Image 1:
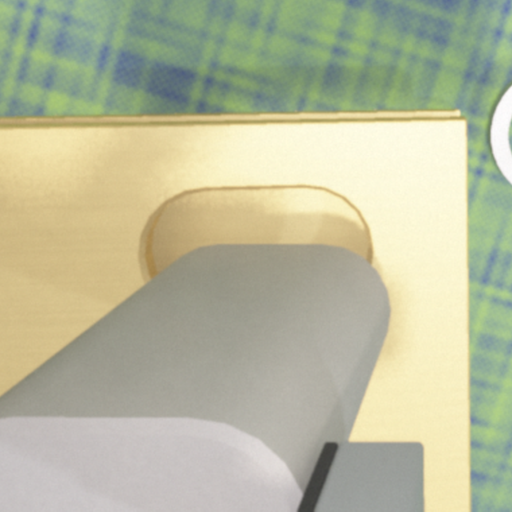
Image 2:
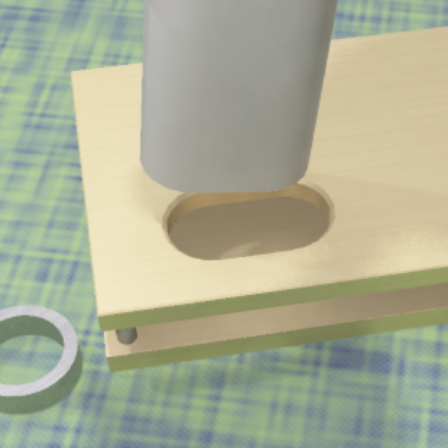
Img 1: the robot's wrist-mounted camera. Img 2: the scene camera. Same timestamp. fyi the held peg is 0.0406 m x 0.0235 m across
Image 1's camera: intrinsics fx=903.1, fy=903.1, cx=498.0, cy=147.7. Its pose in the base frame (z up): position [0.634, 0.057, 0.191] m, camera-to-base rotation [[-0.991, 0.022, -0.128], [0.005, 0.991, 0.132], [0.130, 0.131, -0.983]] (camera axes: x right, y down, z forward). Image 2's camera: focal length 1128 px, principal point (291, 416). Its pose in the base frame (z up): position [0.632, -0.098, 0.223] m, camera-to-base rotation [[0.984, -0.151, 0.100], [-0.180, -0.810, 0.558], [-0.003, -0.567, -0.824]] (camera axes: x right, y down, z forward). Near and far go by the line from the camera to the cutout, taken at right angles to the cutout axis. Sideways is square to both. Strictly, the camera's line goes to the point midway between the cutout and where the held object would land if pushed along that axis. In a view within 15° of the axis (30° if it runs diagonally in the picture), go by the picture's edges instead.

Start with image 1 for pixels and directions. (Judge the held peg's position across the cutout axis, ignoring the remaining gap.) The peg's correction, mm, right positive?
-6.8 mm
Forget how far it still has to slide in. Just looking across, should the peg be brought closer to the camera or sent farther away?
closer
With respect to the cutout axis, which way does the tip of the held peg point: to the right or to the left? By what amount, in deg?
right, 7°
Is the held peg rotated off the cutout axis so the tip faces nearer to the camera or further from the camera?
nearer
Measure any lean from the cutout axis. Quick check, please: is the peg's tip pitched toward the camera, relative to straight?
Yes
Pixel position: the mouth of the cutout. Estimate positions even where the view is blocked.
(257, 253)
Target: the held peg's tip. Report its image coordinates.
(275, 307)
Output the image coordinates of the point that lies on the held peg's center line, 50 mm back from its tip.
(170, 445)
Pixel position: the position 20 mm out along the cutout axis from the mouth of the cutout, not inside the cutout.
(241, 283)
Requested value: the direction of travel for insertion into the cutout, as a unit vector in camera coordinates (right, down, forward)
[-0.13, -0.13, 0.98]
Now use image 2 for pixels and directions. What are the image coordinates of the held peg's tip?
(224, 162)
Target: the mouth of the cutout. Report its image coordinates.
(248, 217)
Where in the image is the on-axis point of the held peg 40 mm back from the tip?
(239, 15)
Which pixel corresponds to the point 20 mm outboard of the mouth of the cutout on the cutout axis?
(245, 155)
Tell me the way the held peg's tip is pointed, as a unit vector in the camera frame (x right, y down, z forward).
[-0.13, 0.60, 0.79]
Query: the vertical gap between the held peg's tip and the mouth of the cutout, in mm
12.6 mm
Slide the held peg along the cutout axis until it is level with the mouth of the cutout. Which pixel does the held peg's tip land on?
(227, 200)
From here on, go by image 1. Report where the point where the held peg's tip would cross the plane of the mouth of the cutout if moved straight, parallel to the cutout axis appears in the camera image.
(283, 287)
